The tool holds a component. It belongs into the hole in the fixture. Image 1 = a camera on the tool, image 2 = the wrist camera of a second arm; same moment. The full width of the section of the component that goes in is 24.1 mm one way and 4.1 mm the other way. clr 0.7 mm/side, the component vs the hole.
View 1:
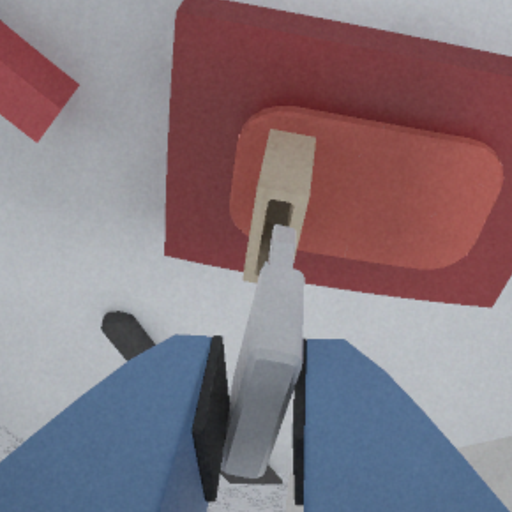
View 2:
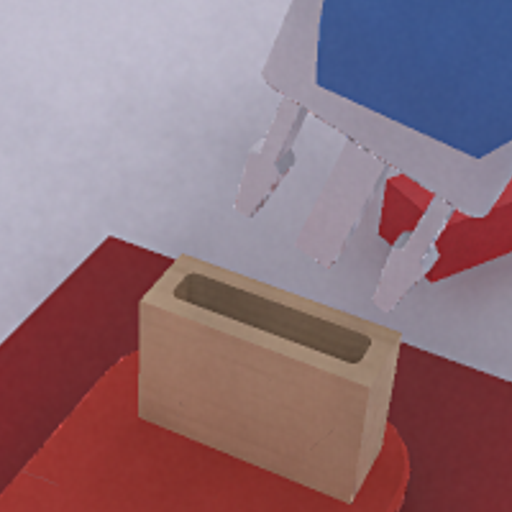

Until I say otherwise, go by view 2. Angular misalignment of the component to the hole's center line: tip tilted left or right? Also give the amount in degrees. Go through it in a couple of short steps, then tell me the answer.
Tip at x=317, y=250
20 mm back along its center line: x=382, y=128
If it were straight, that would be at x=335, y=104
The difference has a component of 49.0 px right
At about 9.42 px/mm, that's 49.0 / 9.42 = 5.2 mm
Its tail end leans asin(5.2 / 20) = 15° that way, so its tip points left
Answer: Left, 15°
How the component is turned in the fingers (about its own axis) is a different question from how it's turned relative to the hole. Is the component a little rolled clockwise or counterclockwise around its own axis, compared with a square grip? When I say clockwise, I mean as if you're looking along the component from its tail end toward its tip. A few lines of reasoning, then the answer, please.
Across its tip, its midline runs from x=241, y=199 to x=396, y=303
Square in the fingers, that would run from x=232, y=211 to x=402, y=289
So it's rolled about 14° clockwise
Answer: Clockwise
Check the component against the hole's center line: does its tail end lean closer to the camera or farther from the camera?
Closer
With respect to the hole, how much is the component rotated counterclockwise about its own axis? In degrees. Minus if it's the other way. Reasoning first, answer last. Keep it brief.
Across its tip, its midline runs from x=241, y=199 to x=396, y=303
Matched to the hole, that would run from x=238, y=201 to x=398, y=300
So it's rolled about 3° clockwise
Answer: -3
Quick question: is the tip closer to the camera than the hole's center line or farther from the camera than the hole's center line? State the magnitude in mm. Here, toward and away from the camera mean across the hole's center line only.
Closer, 2.6 mm
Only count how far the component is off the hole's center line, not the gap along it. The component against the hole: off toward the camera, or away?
toward the camera
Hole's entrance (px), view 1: x=273, y=242
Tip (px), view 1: x=272, y=272
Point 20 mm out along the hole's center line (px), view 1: x=261, y=314
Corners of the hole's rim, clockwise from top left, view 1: x=268, y=198, x=294, y=203, x=277, y=280, x=254, y=276
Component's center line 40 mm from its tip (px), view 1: x=257, y=419
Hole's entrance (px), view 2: x=270, y=316
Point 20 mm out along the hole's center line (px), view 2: x=283, y=185
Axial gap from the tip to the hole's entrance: 13.2 mm
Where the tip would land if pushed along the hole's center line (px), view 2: x=307, y=335
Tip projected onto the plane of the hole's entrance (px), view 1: x=280, y=226
